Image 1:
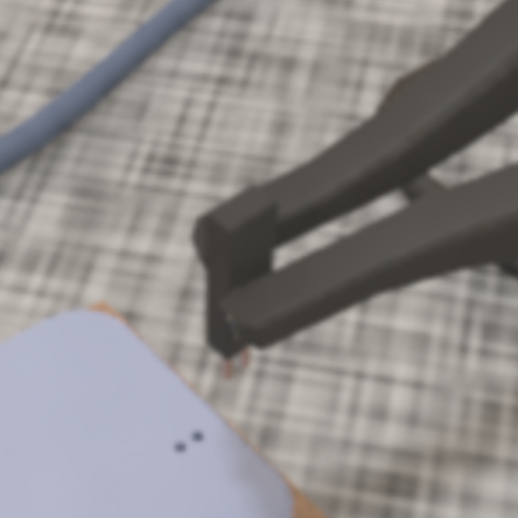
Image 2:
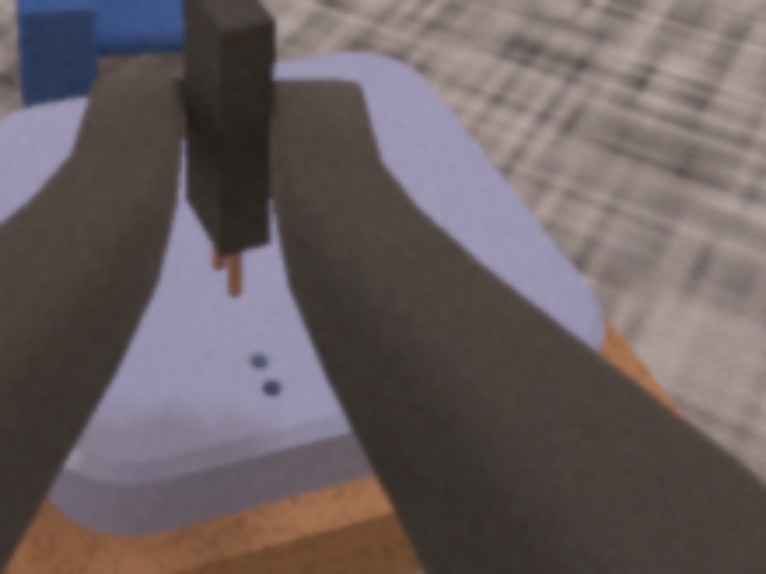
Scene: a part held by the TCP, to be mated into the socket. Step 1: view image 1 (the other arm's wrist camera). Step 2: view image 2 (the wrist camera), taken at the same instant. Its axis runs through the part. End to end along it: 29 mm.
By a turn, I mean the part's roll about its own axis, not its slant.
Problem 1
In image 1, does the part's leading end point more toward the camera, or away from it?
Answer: Away

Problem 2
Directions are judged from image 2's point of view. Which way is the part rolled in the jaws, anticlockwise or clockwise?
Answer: Anticlockwise
